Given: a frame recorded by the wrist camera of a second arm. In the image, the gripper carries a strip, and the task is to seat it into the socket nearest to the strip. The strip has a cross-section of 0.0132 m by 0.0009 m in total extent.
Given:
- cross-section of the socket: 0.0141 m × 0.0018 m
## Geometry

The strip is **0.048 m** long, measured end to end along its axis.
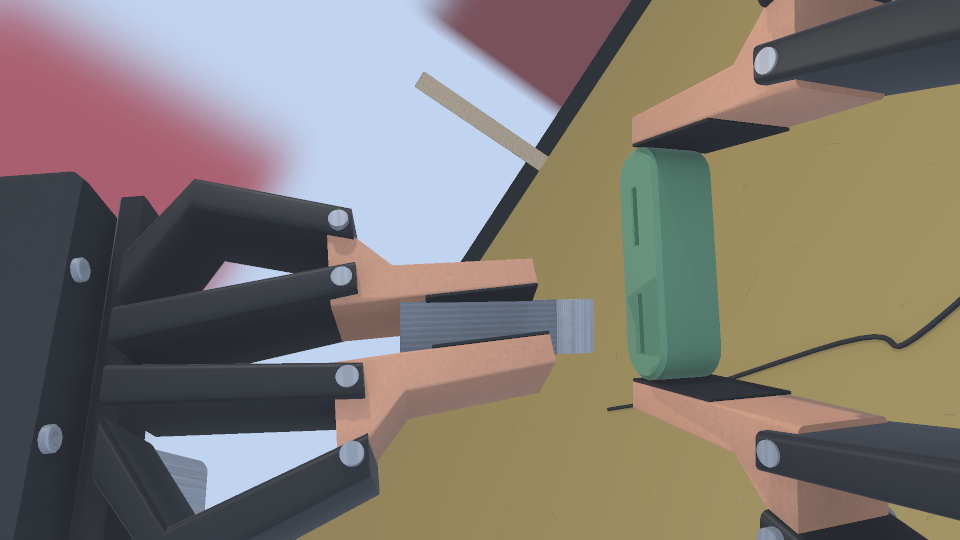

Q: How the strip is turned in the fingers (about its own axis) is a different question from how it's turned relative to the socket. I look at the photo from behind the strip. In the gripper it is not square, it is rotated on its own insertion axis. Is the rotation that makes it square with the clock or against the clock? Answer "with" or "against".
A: against
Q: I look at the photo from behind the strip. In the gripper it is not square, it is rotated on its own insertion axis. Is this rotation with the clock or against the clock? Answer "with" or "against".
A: with
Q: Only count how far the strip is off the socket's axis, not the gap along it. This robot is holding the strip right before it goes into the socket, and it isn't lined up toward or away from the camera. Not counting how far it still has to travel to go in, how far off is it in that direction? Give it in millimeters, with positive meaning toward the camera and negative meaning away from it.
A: -8.3 mm
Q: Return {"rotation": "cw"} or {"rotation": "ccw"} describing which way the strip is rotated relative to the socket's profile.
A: {"rotation": "cw"}
